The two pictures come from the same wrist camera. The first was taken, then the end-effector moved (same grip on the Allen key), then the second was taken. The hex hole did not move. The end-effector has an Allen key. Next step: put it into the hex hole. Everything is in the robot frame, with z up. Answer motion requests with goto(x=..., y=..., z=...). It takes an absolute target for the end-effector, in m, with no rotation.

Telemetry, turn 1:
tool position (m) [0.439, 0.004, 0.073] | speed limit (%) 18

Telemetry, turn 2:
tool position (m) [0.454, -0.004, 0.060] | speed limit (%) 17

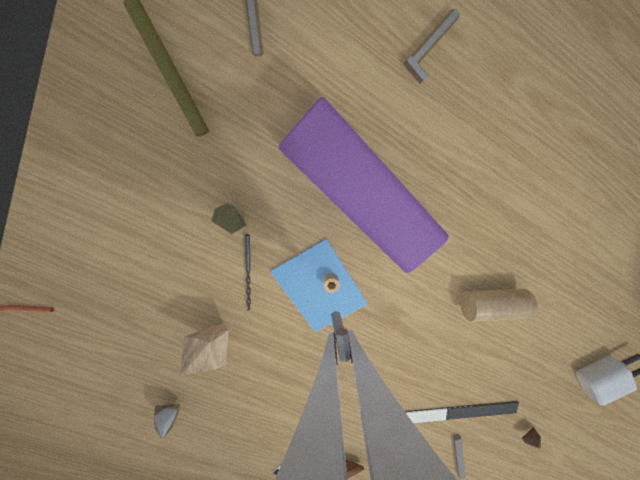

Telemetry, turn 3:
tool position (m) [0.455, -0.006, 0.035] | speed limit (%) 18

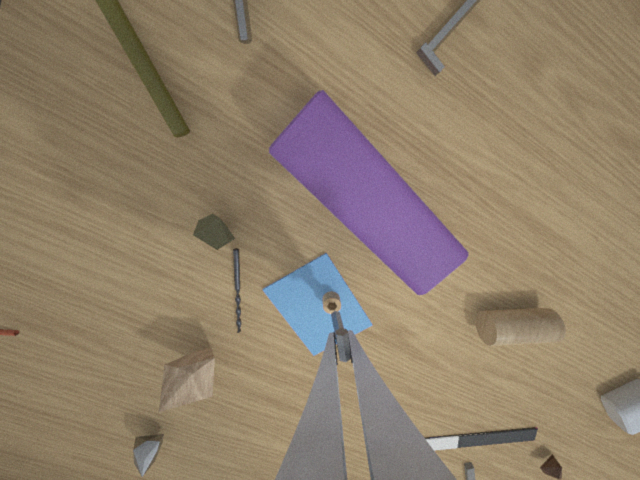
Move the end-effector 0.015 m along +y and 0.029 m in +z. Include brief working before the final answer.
Now at [0.455, -0.006, 0.035]
Move by [0.000, 0.015, 0.029]
x: 0.455 + 0.000 = 0.455
y: -0.006 + 0.015 = 0.009
z: 0.035 + 0.029 = 0.064
Final answer: goto(x=0.455, y=0.009, z=0.064)
